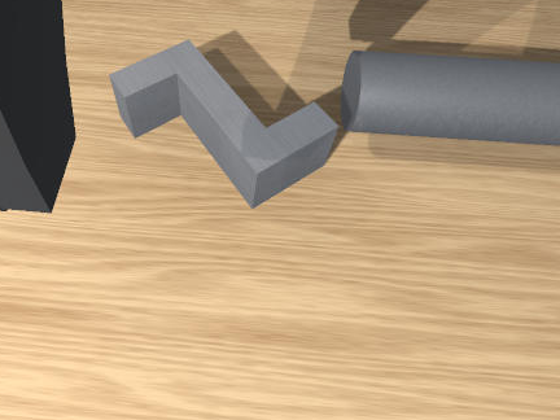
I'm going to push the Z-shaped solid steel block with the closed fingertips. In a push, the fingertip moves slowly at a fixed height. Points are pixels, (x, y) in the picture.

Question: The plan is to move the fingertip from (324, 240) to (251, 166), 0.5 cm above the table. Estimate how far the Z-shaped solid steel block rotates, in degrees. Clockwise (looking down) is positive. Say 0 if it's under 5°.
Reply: 0
